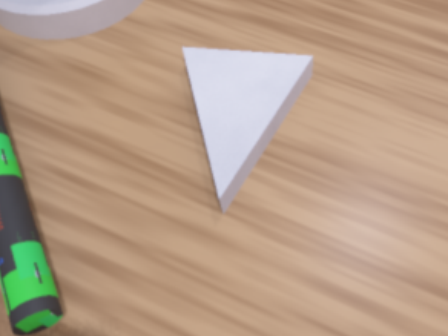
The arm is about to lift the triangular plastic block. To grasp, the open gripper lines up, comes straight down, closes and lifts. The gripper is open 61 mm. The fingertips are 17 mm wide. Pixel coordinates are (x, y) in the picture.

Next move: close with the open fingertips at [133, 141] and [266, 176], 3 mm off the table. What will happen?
It's held firmly, and lifts cleanly.
